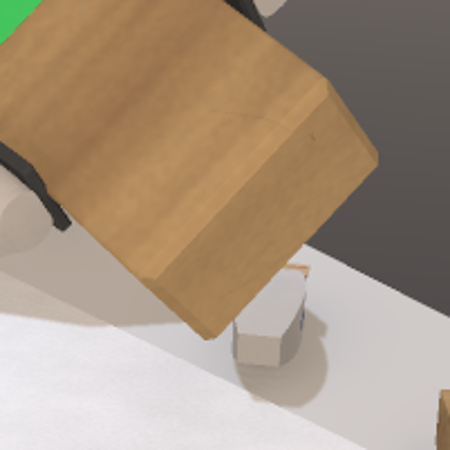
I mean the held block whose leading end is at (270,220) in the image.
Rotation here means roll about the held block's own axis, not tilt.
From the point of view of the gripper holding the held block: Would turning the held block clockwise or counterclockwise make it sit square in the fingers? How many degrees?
counterclockwise, 9 degrees

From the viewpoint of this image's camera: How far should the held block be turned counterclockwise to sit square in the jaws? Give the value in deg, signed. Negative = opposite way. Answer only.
-9

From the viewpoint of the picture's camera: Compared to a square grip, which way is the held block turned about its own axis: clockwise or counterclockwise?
counterclockwise

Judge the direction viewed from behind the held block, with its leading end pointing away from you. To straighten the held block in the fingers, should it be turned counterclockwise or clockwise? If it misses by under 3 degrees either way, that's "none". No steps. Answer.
counterclockwise
